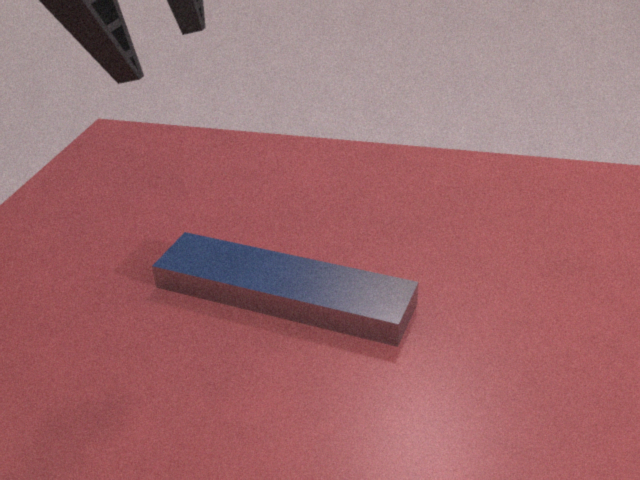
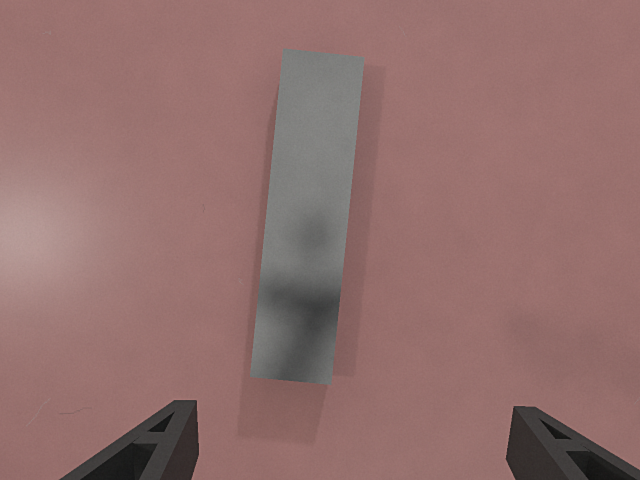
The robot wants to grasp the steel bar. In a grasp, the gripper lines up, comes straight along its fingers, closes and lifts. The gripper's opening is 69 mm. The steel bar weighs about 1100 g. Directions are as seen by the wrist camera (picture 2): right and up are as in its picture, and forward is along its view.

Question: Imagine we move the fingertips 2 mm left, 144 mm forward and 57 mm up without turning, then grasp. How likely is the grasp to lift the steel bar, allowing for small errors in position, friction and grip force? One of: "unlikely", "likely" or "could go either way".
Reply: unlikely
